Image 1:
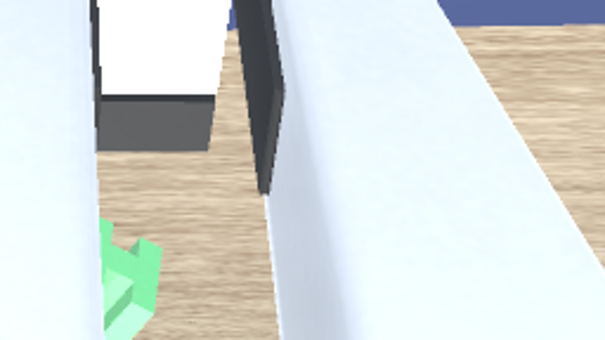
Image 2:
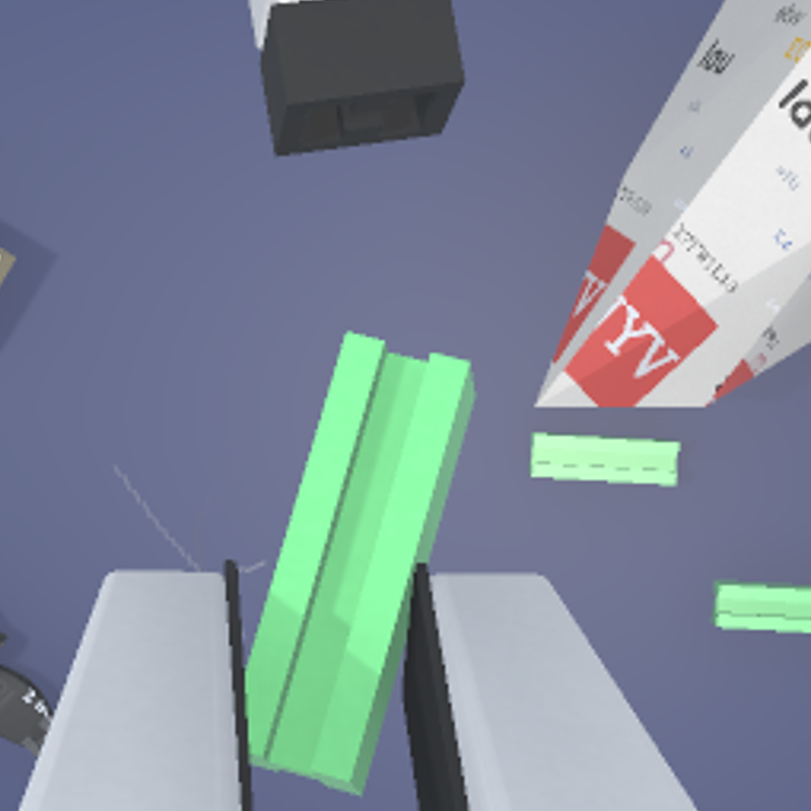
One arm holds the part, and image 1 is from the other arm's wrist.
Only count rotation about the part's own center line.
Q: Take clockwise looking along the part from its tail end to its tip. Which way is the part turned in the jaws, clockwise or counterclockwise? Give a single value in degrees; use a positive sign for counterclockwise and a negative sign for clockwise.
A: 12
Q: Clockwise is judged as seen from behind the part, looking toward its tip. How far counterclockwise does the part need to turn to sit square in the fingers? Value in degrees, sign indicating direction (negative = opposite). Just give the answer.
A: -12
